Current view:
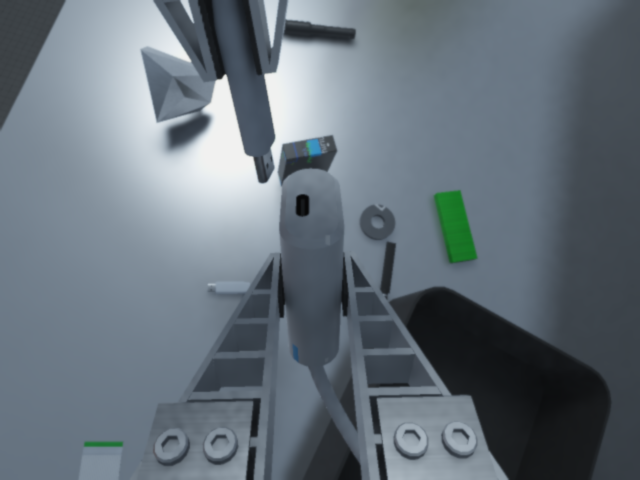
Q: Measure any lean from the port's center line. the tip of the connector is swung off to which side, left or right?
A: right
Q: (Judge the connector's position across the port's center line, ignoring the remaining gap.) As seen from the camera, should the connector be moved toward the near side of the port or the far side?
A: near
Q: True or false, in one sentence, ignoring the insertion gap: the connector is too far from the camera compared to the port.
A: True, it is too far from the camera.
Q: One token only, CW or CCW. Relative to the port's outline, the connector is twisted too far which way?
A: CW
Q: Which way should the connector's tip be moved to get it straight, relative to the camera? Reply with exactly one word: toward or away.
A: away
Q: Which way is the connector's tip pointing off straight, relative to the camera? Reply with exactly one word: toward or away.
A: toward
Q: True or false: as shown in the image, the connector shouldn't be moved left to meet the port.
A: True
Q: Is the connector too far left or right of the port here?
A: left
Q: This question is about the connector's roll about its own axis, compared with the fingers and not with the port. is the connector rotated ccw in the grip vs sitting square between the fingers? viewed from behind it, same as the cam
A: no
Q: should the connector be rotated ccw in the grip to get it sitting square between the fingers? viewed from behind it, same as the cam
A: yes
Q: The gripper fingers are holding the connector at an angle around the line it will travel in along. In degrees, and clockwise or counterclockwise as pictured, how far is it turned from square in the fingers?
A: 10 degrees, clockwise
